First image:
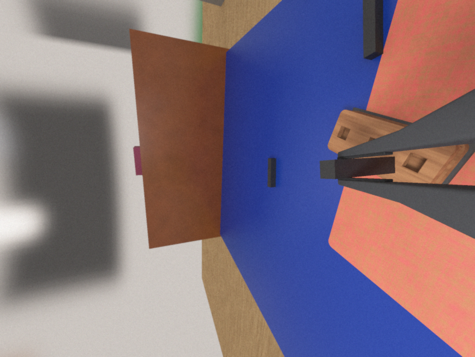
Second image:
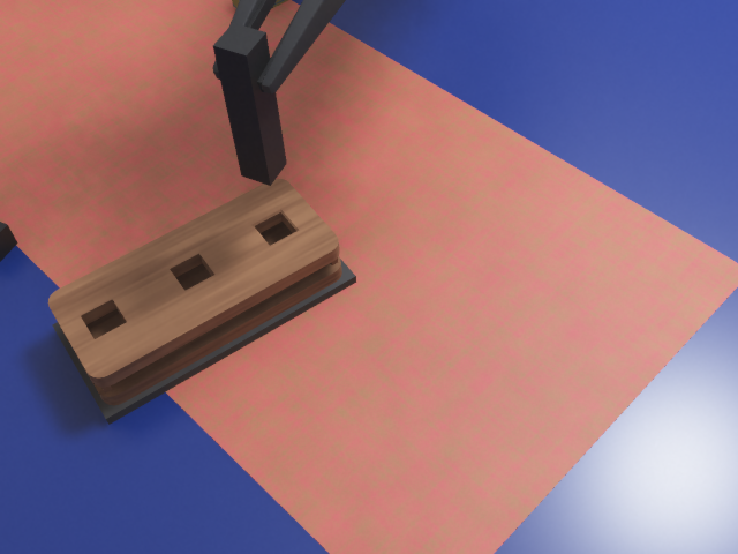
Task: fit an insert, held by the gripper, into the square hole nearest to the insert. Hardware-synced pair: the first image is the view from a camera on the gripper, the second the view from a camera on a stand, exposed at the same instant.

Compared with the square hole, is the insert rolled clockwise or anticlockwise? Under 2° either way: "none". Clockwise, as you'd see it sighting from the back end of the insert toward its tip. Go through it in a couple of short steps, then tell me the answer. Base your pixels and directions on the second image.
Across its tip, its midline runs from x=249, y=164 to x=278, y=174
Matched to the square hole, that would run from x=255, y=159 to x=272, y=179
So it's rolled about 30° anticlockwise
Answer: Anticlockwise

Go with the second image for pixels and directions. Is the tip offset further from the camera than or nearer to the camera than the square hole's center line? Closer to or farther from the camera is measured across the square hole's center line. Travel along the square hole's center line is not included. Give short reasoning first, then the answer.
The second image: tip at x=264, y=169, square hole at x=275, y=227
The first image: tip at x=386, y=165, square hole at x=413, y=162
Let g be the gap along the axis, d the offset away from the second image's camera, and s the offset to the right in the second image
s ≈ 0.3 mm
In the second image it looks 22.2 mm out along the axis: 0.67 g + 0.75 d = 22.2
In the first image it looks 15.9 mm out along the axis: 0.44 g - 0.71 d - 0.55 s = 15.9
Solving: g = 34.5 mm, d = -1.2 mm
Answer: Nearer

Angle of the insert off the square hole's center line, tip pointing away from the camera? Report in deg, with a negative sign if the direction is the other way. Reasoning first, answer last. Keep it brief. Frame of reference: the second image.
If it were straight, the insert would be seen about 45° from end-on
It's seen about 44° from end-on
Its back end leans 45 - 44 = 1° nearer to the camera, so its tip points further from the camera
Answer: 1
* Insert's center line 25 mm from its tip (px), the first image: x=364, y=166
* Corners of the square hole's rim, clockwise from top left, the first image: x=409, y=152, x=426, y=159, x=416, y=173, x=401, y=165
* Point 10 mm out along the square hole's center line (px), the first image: x=406, y=162
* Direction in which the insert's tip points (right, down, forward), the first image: [0.93, -0.07, 0.36]
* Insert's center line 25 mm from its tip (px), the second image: x=255, y=120
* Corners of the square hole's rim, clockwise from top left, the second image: x=253, y=225, x=280, y=211, x=296, y=229, x=269, y=244
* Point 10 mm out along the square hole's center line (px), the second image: x=271, y=211
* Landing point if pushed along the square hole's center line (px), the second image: x=276, y=229
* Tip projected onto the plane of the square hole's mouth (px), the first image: x=412, y=163
